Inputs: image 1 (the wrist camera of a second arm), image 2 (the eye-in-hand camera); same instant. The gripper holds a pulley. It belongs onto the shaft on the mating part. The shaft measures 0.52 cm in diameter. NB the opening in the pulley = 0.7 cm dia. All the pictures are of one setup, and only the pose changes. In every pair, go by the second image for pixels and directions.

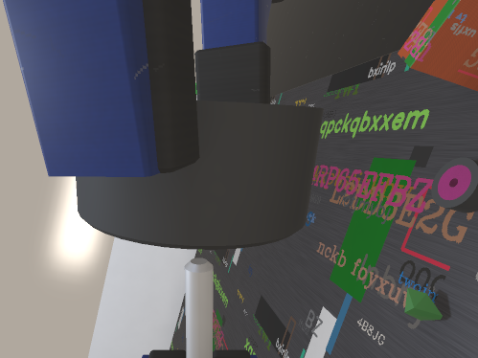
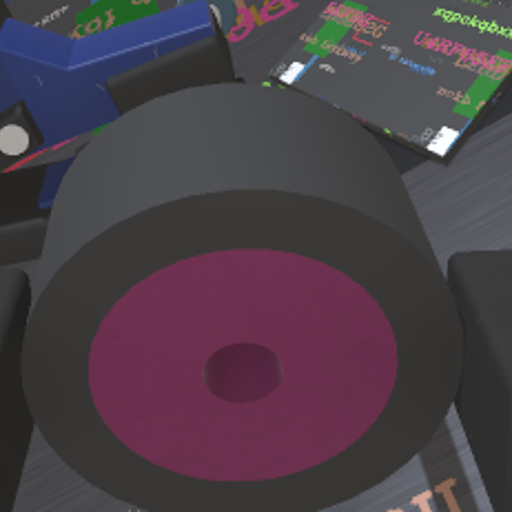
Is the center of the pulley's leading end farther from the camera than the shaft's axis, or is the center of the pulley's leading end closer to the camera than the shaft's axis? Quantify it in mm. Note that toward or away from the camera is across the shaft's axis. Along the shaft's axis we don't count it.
closer, 1.8 mm

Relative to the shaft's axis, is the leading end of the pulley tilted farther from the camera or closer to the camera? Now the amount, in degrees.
closer, 3.1 degrees

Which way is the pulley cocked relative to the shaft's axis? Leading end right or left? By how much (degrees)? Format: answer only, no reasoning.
left, 1.1 degrees

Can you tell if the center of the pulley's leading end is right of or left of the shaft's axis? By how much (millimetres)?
right, 1.6 mm

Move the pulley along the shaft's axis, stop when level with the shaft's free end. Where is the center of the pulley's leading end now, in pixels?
(227, 191)

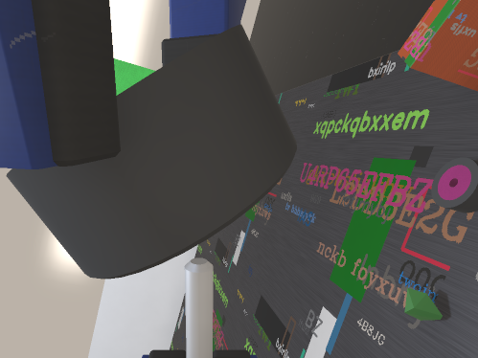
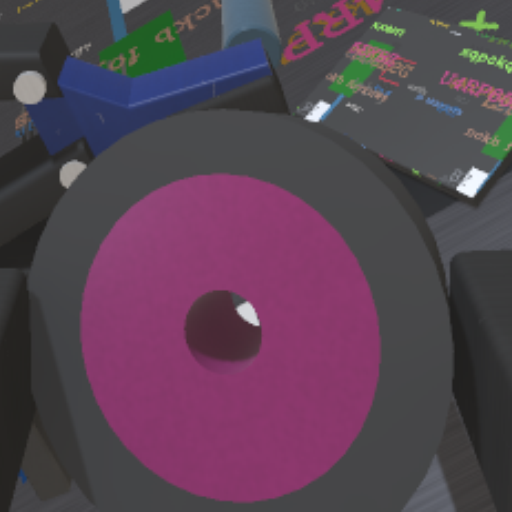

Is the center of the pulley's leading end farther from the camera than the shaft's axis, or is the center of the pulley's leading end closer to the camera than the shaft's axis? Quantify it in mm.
closer, 1.4 mm

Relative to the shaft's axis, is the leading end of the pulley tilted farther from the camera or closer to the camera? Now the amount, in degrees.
farther, 27.7 degrees

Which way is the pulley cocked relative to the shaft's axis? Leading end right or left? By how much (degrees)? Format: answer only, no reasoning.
right, 11.8 degrees

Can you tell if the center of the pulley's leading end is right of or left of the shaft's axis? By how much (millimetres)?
left, 2.6 mm

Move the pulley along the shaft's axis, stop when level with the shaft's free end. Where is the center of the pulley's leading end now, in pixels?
(257, 232)
